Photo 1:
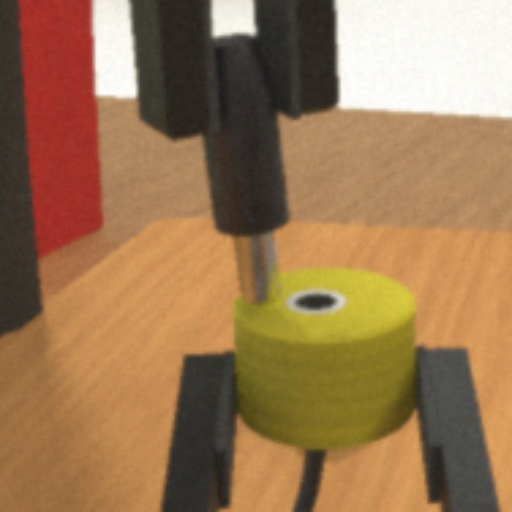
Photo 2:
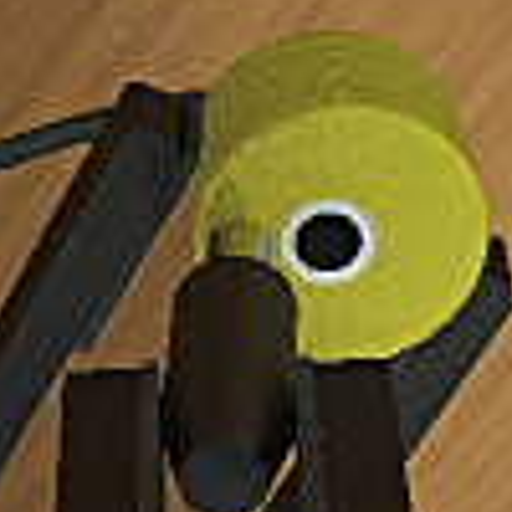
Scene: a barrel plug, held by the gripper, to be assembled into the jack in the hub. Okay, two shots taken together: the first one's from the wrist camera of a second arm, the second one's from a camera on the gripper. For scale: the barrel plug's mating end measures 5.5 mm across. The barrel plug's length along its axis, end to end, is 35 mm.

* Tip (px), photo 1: (262, 299)
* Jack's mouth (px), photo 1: (315, 301)
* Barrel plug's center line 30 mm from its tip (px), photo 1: (234, 80)
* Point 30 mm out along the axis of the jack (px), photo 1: (310, 84)
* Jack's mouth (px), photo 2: (328, 242)
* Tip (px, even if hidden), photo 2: (239, 243)
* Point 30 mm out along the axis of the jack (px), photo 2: (361, 441)
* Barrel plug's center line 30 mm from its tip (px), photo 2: (226, 442)
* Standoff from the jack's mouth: 1.6 mm
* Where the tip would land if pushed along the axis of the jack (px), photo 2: (239, 233)
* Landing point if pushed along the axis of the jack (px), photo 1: (262, 310)
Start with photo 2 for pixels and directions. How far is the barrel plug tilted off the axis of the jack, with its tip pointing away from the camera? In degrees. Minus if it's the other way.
+1.1
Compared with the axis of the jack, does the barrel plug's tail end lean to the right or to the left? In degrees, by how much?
Left, 4.6 degrees
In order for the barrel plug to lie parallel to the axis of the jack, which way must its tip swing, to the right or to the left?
Left
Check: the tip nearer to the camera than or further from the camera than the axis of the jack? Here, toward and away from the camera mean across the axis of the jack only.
Nearer
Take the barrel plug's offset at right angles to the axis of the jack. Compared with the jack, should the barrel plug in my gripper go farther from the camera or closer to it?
It should go farther from the camera.
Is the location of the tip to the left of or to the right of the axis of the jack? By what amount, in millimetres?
Left, 7.2 mm
